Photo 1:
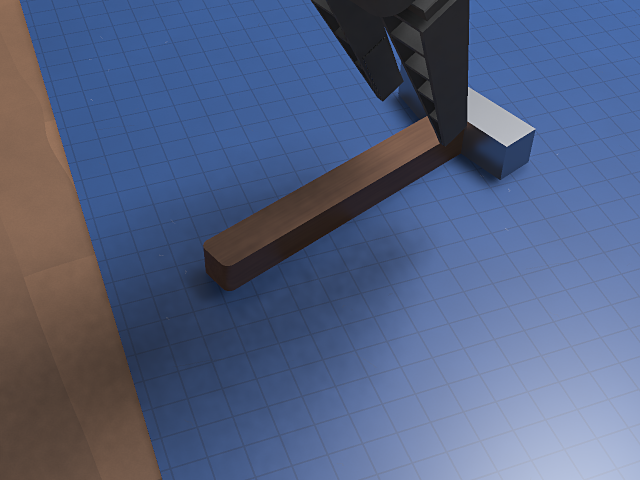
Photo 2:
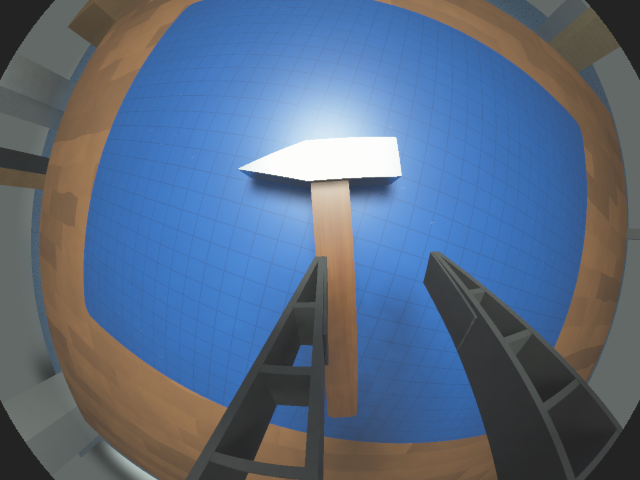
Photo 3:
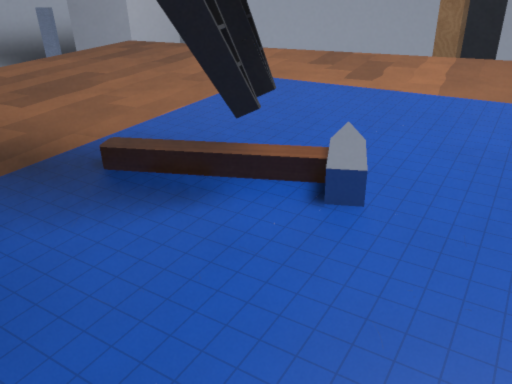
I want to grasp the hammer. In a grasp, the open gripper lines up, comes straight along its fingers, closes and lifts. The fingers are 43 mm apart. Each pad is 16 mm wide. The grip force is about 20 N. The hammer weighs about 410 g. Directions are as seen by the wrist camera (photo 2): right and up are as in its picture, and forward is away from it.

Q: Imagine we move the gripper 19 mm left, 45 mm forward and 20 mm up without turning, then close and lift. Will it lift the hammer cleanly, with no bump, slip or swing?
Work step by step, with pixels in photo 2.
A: Open fingertips: [293, 229] and [363, 227]
Their height above the table: 13 mm
Way in: clear.
The fingers overlap it by 10 mm from their tips.
Width at the pads: 21 mm
Once gripped, the pads press on it head-on.
Weight: about 410 g
Center of mass: [334, 180]
The pads can hold that.
Answer: Yes

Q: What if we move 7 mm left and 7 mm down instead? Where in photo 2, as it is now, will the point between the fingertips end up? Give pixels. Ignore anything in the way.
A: [362, 288]

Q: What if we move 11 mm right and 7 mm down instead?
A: [402, 287]
